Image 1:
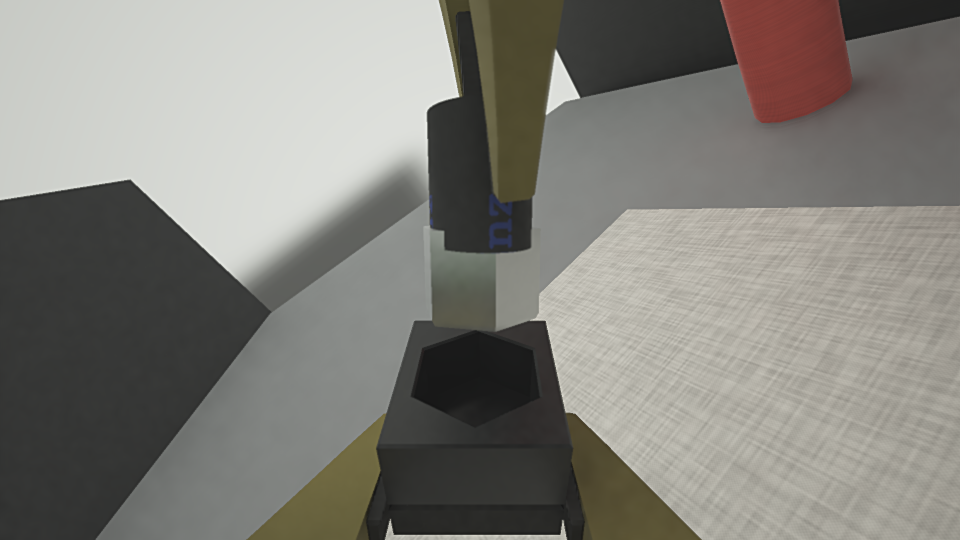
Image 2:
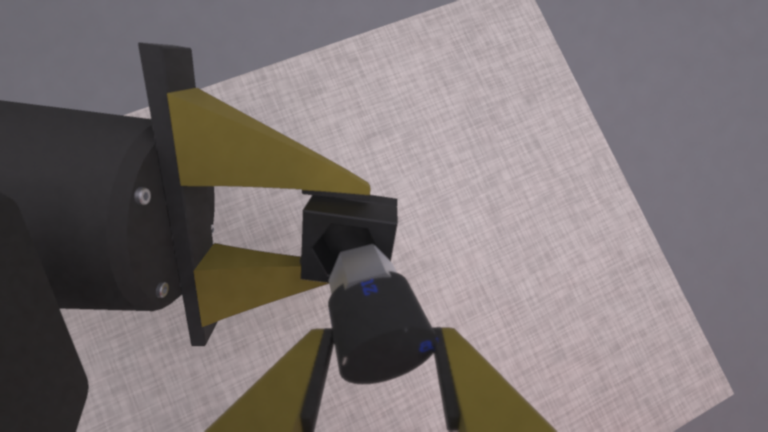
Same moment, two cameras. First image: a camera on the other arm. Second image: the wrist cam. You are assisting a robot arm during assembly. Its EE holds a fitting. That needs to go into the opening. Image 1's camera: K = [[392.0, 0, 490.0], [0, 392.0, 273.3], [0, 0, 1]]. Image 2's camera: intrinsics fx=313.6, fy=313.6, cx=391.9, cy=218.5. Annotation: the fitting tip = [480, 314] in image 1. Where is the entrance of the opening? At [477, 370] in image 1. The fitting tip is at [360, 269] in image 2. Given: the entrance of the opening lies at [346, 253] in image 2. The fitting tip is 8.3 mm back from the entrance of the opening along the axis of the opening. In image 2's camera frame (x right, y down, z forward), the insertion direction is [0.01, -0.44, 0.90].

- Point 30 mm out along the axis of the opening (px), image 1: [474, 211]
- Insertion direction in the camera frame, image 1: [0.00, 0.88, 0.47]
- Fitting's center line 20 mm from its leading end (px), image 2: [375, 312]
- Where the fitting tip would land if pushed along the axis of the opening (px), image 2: [362, 256]
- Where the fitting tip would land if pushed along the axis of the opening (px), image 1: [480, 349]
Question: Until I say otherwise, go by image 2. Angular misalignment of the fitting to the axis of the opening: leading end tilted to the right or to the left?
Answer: Left
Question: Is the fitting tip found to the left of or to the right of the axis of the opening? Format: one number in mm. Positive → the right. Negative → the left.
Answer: 5.8
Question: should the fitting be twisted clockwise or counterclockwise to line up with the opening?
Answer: clockwise
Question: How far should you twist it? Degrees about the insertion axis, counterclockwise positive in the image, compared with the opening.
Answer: -15
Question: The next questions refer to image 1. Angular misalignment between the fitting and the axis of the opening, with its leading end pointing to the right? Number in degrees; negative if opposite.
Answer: -1
